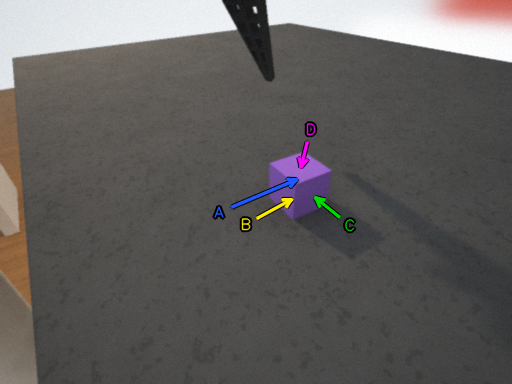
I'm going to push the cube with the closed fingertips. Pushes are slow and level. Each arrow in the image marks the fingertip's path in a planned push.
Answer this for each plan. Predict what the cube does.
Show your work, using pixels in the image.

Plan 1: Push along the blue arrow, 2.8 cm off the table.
Center of mass: (298, 184)
Path: (232, 206) to (296, 179)
Looking along the push, its line passes 0.5 cm right of the center of mass.
Pushing on the right turns it counterclockwise.
Answer: It slides, and turns counterclockwise by about 15° (seen from above).
